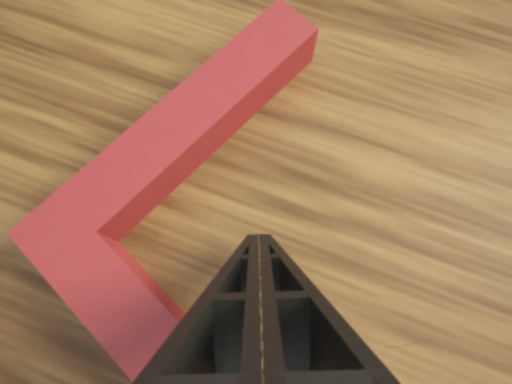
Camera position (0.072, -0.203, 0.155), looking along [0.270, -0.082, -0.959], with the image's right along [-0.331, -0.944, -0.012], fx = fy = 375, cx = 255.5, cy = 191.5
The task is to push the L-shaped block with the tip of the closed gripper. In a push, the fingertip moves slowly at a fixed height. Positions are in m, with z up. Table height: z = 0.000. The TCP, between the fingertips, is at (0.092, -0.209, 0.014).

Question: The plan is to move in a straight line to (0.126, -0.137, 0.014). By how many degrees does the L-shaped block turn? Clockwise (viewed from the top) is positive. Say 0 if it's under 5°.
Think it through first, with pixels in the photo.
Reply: The push goes from (259, 243) to (51, 223).
In the photo, it goes mostly left.
The center of mass is at (168, 179).
The push's line passes below the center of mass.
Pushing left, below the center of mass, turns it clockwise.
Answer: 21
